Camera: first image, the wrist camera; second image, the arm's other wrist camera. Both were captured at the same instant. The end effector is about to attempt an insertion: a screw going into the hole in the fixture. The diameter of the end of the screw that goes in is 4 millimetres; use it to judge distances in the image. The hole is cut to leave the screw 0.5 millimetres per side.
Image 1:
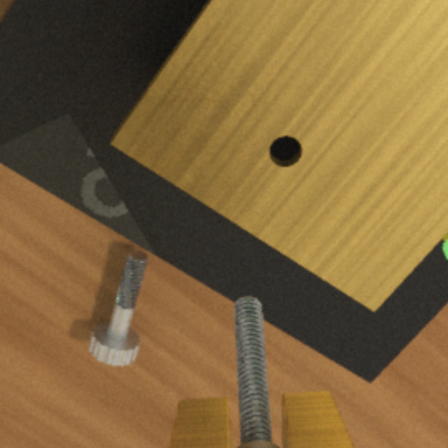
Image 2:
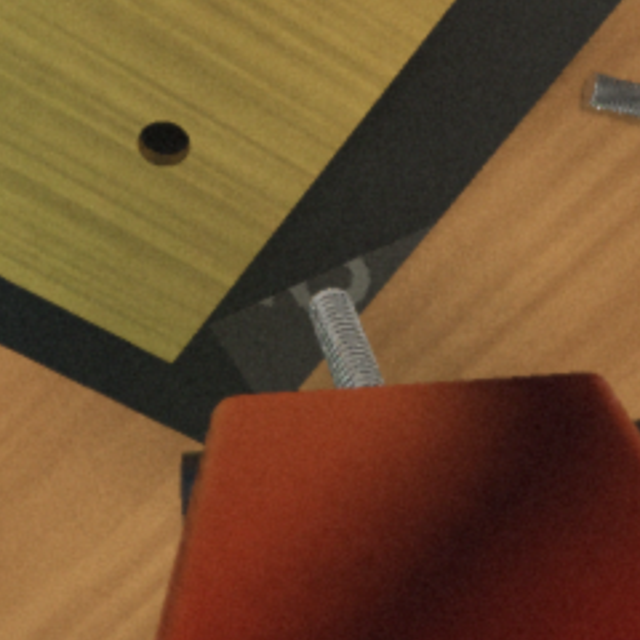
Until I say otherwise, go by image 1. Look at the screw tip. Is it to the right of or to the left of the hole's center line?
left
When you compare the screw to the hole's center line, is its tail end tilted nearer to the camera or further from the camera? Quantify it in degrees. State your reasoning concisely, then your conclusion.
Tip at (247, 306)
20 mm back along its center line: (254, 415)
If it were straight, that would be at (256, 393)
The difference has a component of 23.3 px further from the camera
At about 6.41 px/mm, that's 23.3 / 6.41 = 3.6 mm
Its tail end leans asin(3.6 / 20) = 10° that way, so its tip points nearer to the camera
=> further, 10 deg
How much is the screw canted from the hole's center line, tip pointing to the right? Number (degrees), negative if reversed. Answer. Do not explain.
2
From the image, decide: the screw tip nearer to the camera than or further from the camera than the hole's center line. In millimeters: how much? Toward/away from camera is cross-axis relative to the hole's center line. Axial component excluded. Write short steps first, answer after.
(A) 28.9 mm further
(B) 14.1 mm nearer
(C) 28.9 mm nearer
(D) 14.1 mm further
Image 1: tip at (247, 306), hole at (285, 151)
Image 2: tip at (329, 305), hole at (164, 144)
Let g be the gap along the axis, d the offset away from image 1's camera, and s the offset to the right in image 1
s ≈ -8.7 mm
In image 1 it looks 19.7 mm out along the axis: 0.4 g + 0.91 d + 0.07 s = 19.7
In image 2 it looks 11.8 mm out along the axis: 0.48 g - 0.31 d - 0.82 s = 11.8
Solving: g = 18.8 mm, d = 14.1 mm
=> D
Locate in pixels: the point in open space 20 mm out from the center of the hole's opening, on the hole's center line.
(298, 212)
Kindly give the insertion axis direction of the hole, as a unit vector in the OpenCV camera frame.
[-0.10, -0.54, 0.84]
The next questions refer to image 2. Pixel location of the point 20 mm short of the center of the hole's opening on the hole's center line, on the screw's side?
(147, 256)
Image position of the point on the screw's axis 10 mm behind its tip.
(354, 371)
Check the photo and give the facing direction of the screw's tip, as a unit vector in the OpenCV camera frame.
[-0.28, -0.53, 0.80]
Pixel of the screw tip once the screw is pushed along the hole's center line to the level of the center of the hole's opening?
(325, 198)
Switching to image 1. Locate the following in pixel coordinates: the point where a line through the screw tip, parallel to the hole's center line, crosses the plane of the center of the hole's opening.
(241, 242)
